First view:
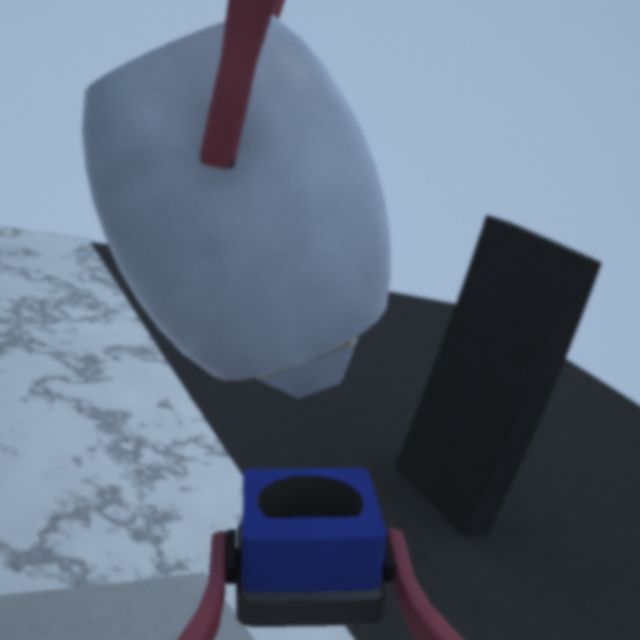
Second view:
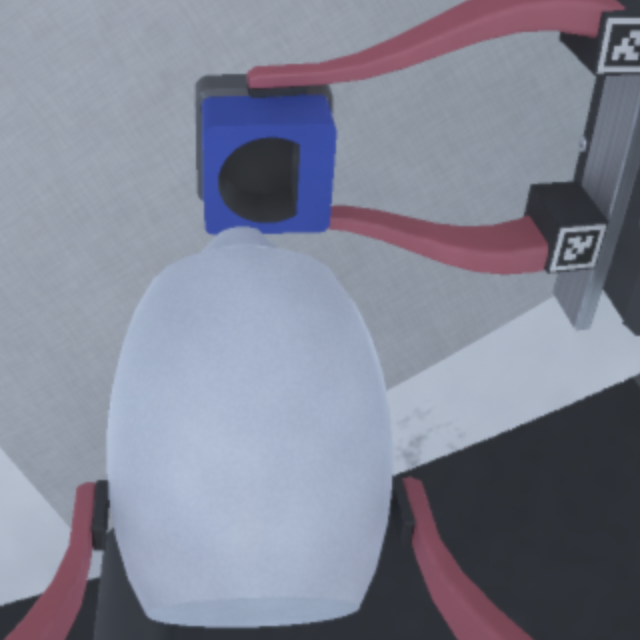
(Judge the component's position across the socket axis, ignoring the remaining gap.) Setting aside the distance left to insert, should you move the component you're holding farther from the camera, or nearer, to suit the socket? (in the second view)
Farther

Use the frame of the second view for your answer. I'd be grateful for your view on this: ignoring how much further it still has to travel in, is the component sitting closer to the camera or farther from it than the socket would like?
closer

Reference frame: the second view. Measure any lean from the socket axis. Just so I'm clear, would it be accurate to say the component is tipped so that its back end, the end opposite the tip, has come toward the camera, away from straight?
No

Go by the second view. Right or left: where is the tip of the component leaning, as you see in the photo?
right

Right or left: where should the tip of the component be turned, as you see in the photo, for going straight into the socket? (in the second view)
left

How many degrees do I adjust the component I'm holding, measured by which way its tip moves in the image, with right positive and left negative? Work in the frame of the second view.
-3°

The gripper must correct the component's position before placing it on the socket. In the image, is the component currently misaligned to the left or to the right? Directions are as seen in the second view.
To the left
